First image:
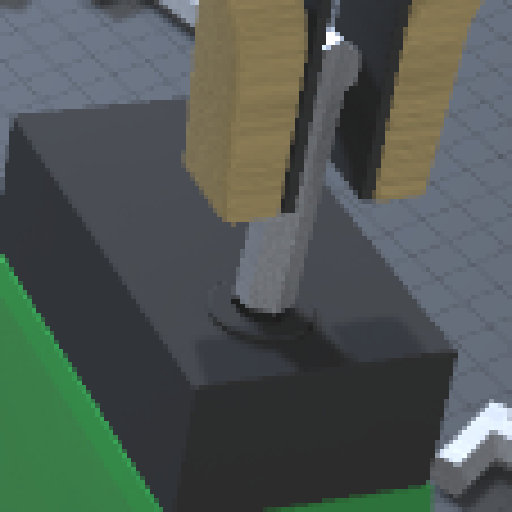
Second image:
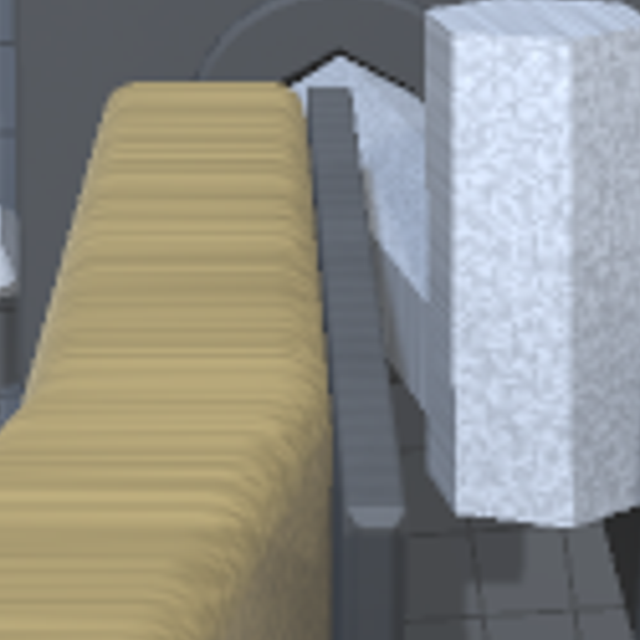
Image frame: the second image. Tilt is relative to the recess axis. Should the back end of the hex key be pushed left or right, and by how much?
Left, 8°

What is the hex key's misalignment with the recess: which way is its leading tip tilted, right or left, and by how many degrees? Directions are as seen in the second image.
Left, 8 degrees

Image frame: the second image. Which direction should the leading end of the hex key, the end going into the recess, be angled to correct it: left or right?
right

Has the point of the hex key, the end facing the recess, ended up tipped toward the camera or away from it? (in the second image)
Away from it
